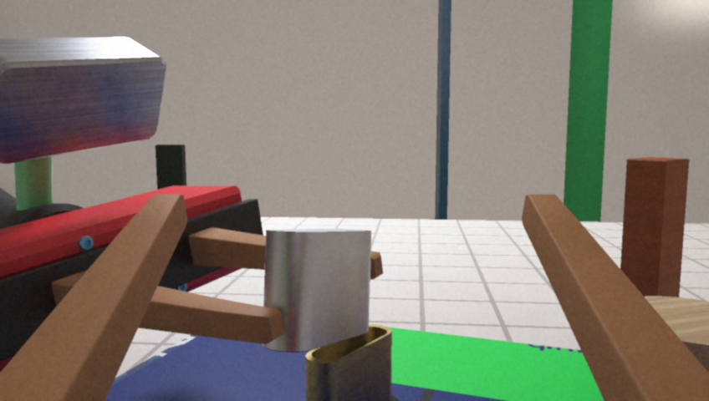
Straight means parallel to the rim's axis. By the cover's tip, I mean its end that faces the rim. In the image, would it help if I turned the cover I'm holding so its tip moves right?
Yes
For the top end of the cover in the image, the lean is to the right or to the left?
right
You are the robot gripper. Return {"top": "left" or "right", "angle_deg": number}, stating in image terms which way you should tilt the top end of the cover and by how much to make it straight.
{"top": "left", "angle_deg": 2}
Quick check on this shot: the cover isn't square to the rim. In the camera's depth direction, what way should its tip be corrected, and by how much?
Away from the camera, 8°
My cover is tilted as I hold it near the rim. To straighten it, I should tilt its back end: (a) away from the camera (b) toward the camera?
b
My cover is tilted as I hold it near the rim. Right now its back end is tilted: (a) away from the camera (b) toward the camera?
a
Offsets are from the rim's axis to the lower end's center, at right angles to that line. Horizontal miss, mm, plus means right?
-9.5 mm
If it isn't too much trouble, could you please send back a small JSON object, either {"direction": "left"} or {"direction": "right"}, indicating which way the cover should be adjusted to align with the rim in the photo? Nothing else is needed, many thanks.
{"direction": "right"}
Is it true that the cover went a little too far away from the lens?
No
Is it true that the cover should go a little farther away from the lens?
Yes
